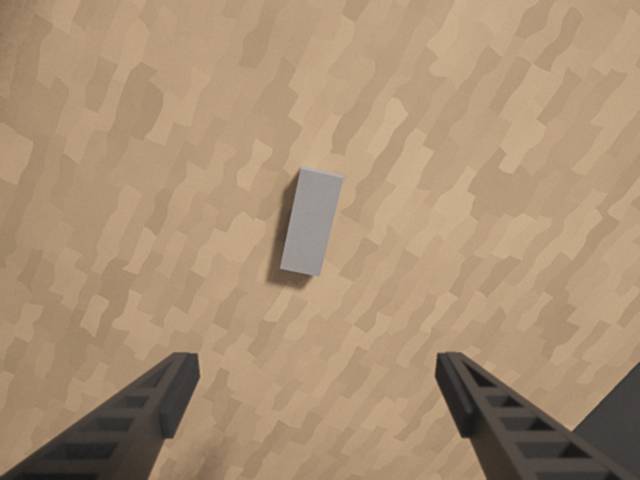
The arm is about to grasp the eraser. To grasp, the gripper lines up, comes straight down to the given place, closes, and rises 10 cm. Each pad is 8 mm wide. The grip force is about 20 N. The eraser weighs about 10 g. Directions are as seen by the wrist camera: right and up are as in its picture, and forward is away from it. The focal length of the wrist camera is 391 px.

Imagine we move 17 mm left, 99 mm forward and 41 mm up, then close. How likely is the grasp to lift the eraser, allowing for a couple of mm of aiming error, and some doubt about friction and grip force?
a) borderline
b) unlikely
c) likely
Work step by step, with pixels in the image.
Open fingertips: [225, 222] and [345, 222]
Their height above the table: 7 mm
Way in: clear.
The fingers overlap it by 5 mm from their tips.
Width at the pads: 21 mm
Once gripped, the pads press on it about 5° from head-on.
Weight: about 10 g
Center of mass: [310, 221], 0 mm horizontally from the middle of where it's gripped
The pads can hold that.
Answer: c

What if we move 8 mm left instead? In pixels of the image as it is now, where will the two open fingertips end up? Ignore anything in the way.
[168, 365] and [403, 365]

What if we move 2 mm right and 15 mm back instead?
[188, 385] and [463, 385]

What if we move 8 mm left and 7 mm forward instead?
[179, 356] and [400, 356]

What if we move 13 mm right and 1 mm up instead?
[250, 360] and [485, 360]

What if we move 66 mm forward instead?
[247, 315] and [389, 315]
